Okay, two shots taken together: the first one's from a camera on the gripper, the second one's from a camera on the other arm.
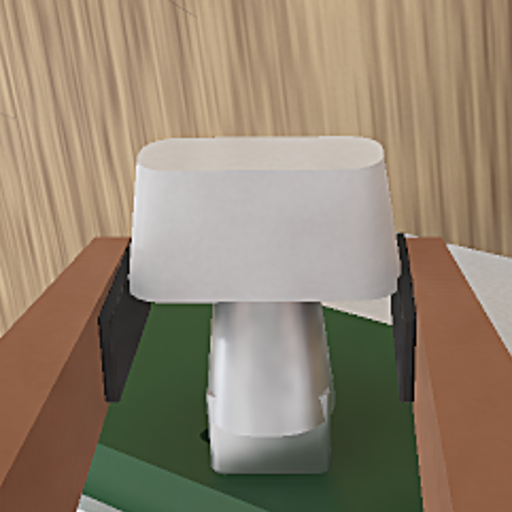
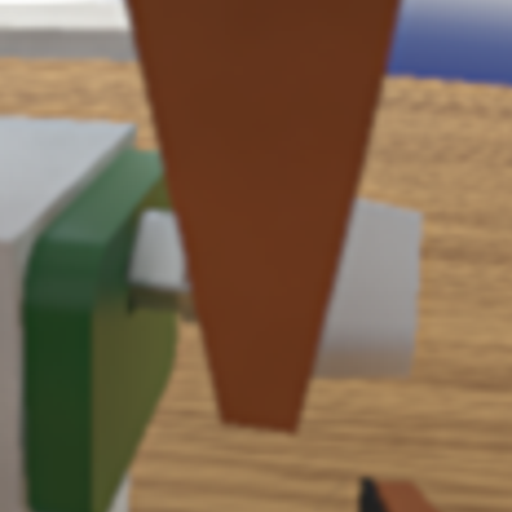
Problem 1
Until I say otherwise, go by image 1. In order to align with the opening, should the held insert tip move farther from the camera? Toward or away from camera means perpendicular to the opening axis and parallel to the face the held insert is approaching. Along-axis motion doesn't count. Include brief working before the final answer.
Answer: Image 1: tip at (273, 451), opening at (265, 435)
Image 2: tip at (137, 264), opening at (136, 276)
Let g be the gap along the axis, d the offset away from image 1's camera, and s the offset to the right in image 1
s ≈ 0.7 mm
In image 1 it looks -1.7 mm out along the axis: 0.8 g + 0.6 d = -1.7
In image 2 it looks -0.1 mm out along the axis: 0.98 g + 0.16 d - 0.11 s = -0.1
Solving: g = 0.6 mm, d = -3.6 mm
Answer: Yes
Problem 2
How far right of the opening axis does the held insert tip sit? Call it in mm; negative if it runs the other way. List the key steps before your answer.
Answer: Tip at (273, 451), opening at (265, 435)
Gap along the axis ≈ 0.6 mm
Pushed straight in, it lands at (273, 456)
Its miss has a component of 6.8 px right
Scale that way ≈ 9.58 px/mm
Offset = 6.8 / 9.58 = 0.7 mm
Answer: 0.7
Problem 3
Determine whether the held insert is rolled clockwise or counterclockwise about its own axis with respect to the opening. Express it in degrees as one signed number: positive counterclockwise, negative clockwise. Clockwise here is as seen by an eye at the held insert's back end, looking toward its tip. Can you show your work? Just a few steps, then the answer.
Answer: Across its tip, its midline runs from (218, 452) to (327, 451)
Matched to the opening, that would run from (228, 435) to (320, 469)
So it's rolled about 29° counterclockwise
Answer: 29
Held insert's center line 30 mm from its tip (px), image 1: (262, 185)
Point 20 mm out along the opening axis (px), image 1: (258, 268)
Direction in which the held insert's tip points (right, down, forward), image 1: [0.01, 0.93, 0.37]
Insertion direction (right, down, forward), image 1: [0.01, 0.93, 0.37]
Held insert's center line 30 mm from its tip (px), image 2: (388, 289)
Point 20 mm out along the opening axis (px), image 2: (299, 292)
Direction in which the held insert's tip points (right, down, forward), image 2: [-0.98, -0.11, 0.18]
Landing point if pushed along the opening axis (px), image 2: (132, 264)
